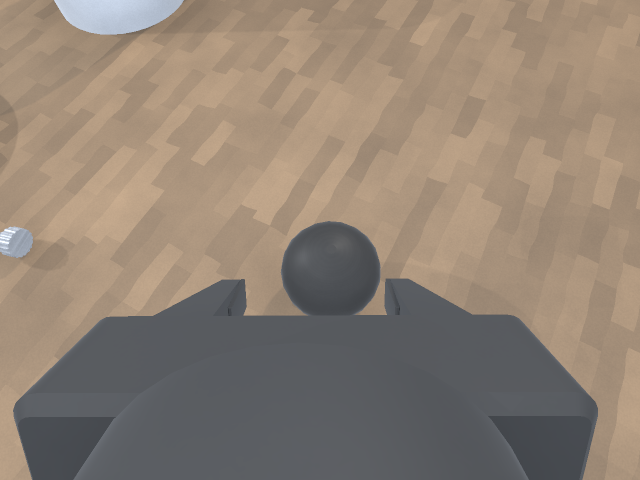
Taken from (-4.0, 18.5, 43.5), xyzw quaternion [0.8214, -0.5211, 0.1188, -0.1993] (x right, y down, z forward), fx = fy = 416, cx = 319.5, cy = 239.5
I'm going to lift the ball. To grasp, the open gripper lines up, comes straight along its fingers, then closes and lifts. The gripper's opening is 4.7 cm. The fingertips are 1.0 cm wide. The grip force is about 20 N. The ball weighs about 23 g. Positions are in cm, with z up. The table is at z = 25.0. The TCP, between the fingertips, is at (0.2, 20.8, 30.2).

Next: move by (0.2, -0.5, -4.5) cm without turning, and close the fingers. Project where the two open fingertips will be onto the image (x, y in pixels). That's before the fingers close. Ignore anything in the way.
(277, 328) and (385, 328)

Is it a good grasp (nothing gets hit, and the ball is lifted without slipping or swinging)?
No.

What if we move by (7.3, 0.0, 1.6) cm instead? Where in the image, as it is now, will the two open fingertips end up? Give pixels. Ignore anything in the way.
(335, 112) and (461, 110)

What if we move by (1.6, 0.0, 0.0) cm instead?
(267, 254) and (399, 253)

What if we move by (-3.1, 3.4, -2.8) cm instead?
(142, 350) and (263, 350)

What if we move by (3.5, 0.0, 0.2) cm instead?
(292, 209) and (420, 208)

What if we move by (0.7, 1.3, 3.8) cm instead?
(192, 203) and (366, 202)

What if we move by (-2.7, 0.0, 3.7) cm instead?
(160, 339) and (361, 338)

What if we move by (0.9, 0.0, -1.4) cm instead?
(264, 284) and (388, 284)
